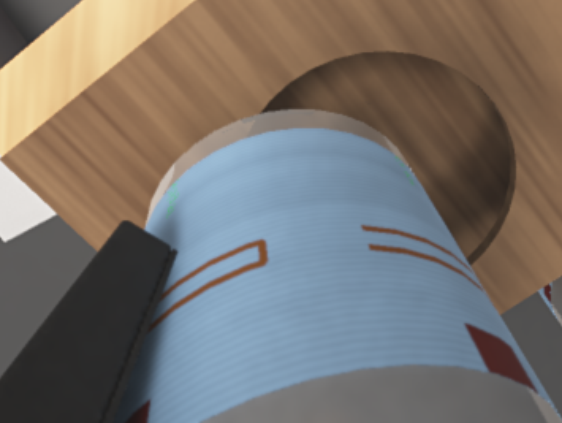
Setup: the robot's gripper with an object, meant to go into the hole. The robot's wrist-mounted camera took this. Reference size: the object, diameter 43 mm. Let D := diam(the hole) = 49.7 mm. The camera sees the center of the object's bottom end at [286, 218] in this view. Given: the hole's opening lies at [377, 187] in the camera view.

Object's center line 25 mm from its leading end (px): [314, 382]
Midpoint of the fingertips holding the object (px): [313, 392]
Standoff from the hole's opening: 6.0 mm
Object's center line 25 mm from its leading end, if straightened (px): [286, 362]
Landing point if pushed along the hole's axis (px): [286, 197]

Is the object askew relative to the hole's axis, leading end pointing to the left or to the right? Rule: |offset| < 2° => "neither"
Left

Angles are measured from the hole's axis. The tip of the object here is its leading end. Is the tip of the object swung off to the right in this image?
No.

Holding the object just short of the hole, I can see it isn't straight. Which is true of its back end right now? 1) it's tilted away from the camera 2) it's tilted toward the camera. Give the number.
1
